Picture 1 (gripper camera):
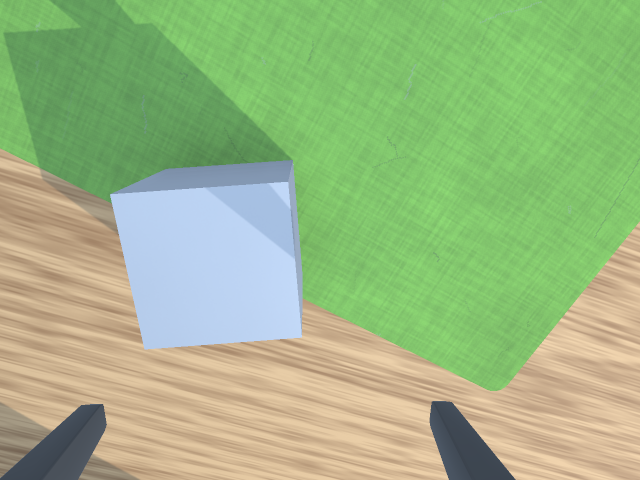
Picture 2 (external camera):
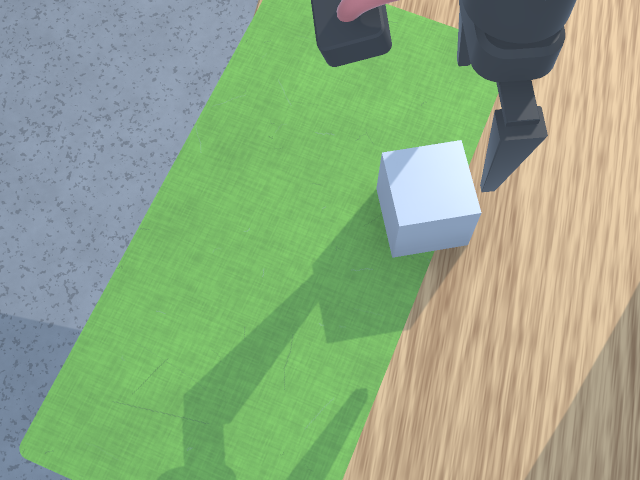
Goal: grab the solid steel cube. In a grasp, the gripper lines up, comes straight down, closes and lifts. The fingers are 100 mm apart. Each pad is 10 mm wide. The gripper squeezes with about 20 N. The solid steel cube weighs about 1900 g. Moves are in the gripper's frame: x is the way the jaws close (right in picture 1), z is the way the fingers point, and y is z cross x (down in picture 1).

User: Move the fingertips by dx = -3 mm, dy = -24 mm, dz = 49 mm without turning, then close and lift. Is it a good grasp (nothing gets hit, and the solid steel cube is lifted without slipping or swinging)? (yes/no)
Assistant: no

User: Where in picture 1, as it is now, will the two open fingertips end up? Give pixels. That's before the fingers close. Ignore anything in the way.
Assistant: [146, 277] and [395, 278]
